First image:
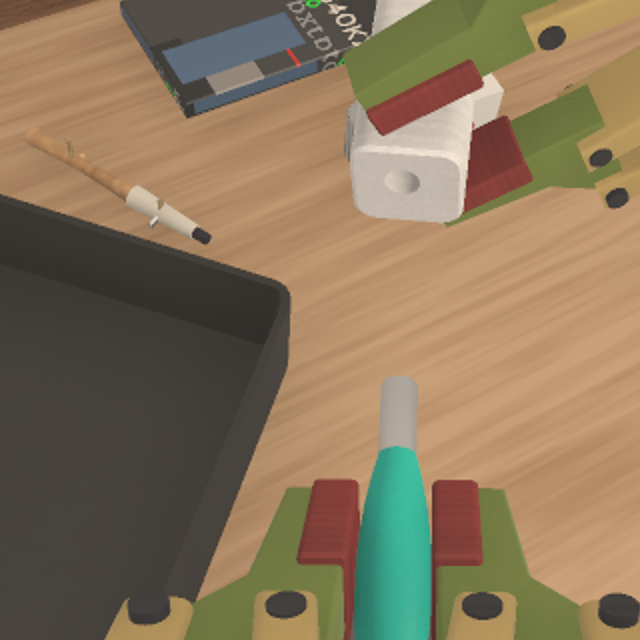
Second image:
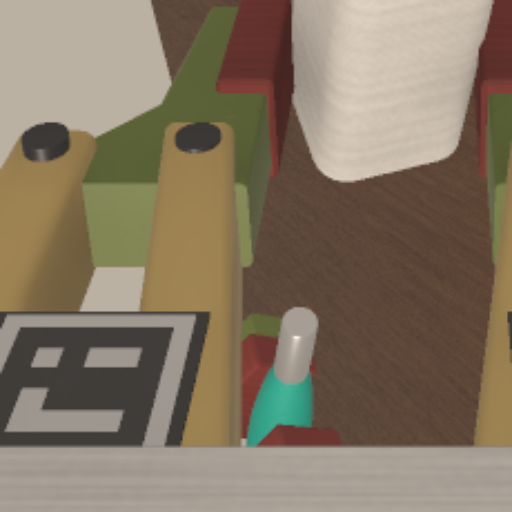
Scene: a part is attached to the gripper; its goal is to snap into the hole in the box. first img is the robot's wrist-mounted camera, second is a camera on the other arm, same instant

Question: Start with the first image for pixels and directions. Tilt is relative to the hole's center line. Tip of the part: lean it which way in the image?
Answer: Right

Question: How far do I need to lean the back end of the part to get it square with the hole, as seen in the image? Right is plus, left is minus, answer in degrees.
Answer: -5°

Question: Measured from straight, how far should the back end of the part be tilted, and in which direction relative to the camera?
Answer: 5°, away from the camera

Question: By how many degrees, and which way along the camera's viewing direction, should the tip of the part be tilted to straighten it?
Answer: 5° toward the camera

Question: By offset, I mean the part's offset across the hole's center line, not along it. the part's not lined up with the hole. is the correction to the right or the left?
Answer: to the left

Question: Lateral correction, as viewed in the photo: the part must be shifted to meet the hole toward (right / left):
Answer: Left

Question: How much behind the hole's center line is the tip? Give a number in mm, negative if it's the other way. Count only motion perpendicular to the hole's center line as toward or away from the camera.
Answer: -7

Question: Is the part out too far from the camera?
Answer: No
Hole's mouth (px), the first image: (402, 182)
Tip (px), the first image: (399, 385)
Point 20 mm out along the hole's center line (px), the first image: (388, 276)
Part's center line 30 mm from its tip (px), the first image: (393, 571)
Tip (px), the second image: (300, 322)
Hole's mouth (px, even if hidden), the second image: (357, 109)
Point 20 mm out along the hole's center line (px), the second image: (345, 195)
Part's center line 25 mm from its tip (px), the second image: (282, 413)
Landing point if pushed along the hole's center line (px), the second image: (320, 149)
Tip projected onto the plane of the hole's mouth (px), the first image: (428, 159)
